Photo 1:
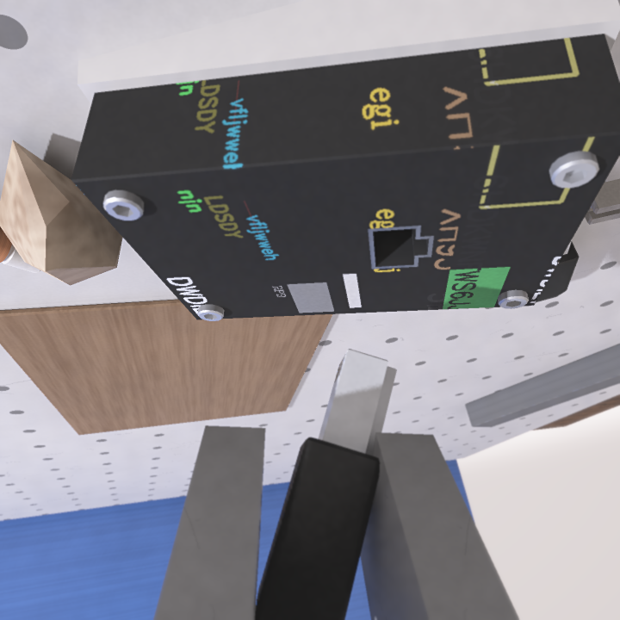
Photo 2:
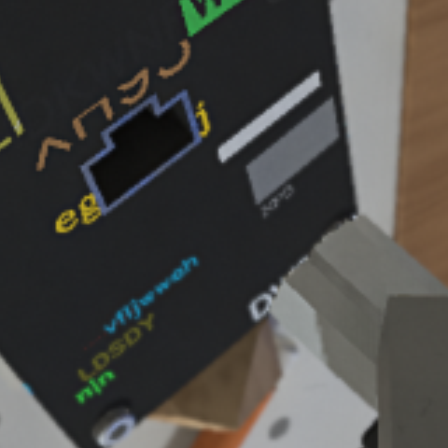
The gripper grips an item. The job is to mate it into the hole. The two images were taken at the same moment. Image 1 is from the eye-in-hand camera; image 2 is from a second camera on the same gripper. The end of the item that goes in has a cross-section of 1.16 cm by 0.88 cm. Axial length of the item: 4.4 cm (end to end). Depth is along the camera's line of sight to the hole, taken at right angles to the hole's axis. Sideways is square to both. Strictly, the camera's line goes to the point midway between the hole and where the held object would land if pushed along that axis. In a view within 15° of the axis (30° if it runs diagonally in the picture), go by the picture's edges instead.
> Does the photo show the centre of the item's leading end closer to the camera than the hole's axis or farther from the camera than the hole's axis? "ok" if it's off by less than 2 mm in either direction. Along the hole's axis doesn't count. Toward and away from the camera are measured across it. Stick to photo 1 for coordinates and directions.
farther
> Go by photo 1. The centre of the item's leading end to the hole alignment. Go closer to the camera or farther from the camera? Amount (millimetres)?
closer, 5.3 mm
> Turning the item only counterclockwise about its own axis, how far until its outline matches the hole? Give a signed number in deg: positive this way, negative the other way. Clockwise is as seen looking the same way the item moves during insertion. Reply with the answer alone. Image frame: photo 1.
14
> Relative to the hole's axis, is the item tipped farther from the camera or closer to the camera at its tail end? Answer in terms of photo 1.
farther
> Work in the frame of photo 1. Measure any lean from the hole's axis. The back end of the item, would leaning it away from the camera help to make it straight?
No
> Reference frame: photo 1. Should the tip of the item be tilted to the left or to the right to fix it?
The tip should be tilted to the left.
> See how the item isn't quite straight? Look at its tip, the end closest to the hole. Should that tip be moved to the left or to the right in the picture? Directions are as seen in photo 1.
Left
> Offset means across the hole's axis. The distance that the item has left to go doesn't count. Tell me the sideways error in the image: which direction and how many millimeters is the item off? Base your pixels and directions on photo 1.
Left, 6.1 mm
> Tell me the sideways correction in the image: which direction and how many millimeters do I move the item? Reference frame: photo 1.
Right, 6.1 mm
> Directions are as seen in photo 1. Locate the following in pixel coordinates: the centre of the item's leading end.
(362, 362)
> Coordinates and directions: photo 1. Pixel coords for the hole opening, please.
(394, 248)
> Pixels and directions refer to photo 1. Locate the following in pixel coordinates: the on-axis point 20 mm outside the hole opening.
(400, 359)
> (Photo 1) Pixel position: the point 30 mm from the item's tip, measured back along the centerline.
(311, 551)
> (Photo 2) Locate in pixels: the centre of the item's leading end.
(314, 261)
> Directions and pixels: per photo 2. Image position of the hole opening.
(143, 153)
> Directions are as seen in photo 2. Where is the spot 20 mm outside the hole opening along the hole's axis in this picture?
(276, 271)
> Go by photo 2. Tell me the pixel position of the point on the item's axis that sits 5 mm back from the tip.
(352, 295)
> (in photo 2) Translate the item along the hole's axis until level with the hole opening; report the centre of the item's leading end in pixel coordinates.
(194, 160)
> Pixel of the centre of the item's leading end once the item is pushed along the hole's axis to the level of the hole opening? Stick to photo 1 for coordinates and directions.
(360, 265)
